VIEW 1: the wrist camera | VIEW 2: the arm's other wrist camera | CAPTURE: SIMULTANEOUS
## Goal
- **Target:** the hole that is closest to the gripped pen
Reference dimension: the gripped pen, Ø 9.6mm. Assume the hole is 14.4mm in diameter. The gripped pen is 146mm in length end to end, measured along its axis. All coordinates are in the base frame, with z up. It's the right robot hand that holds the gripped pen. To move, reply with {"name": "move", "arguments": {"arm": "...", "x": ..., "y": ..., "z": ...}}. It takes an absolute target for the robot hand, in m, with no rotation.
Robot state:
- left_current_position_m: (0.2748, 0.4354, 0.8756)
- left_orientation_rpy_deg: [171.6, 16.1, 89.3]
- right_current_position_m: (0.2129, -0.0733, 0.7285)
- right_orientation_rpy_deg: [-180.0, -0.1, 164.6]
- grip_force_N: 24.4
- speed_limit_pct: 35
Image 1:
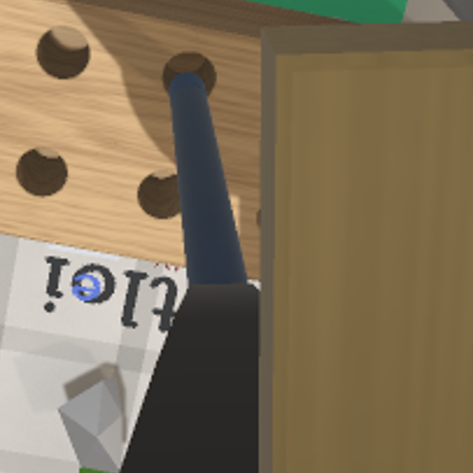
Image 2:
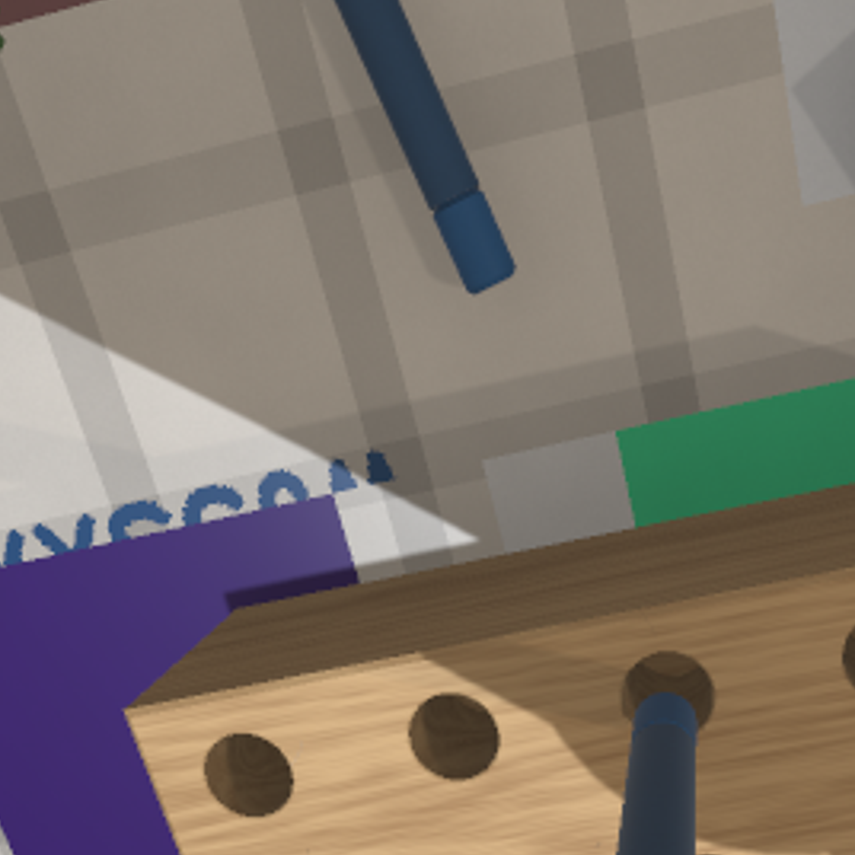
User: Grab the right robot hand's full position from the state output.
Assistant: (0.2129, -0.0733, 0.7285)
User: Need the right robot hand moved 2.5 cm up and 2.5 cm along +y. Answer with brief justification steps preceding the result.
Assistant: Now at (0.2129, -0.0733, 0.7285)
Move by (0.0000, 0.0250, 0.0250)
x: 0.2129 + 0.0000 = 0.2129
y: -0.0733 + 0.0250 = -0.0483
z: 0.7285 + 0.0250 = 0.7535
So: {"name": "move", "arguments": {"arm": "right", "x": 0.2129, "y": -0.0483, "z": 0.7535}}
